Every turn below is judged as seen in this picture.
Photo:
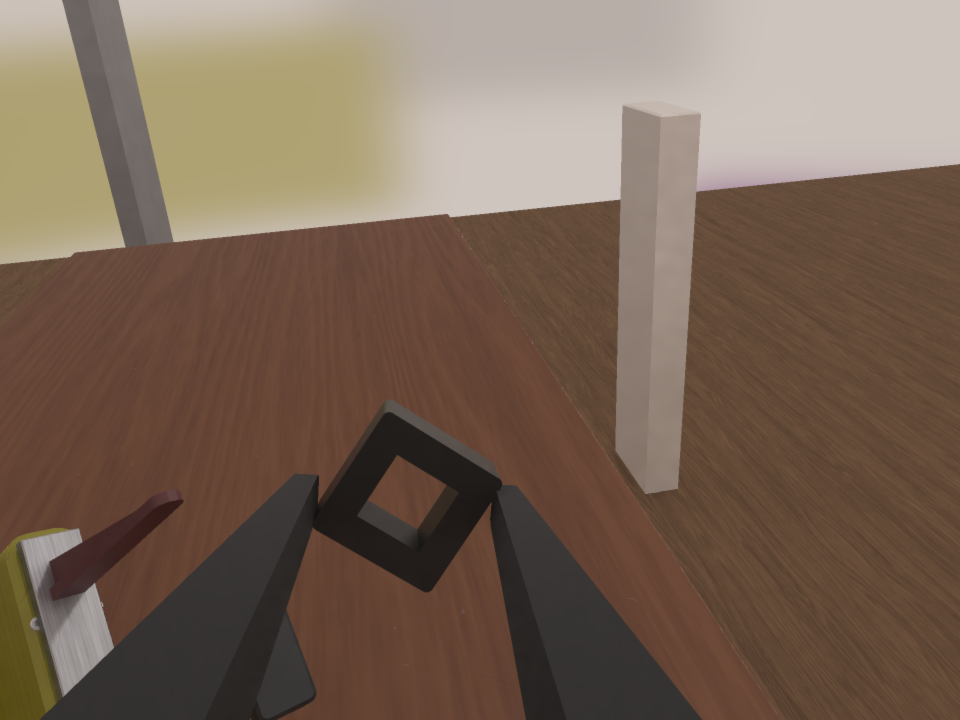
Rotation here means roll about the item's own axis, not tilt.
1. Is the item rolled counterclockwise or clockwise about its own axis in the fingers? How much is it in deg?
Clockwise, 29°

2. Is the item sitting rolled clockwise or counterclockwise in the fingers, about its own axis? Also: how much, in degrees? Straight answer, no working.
Clockwise, 29°
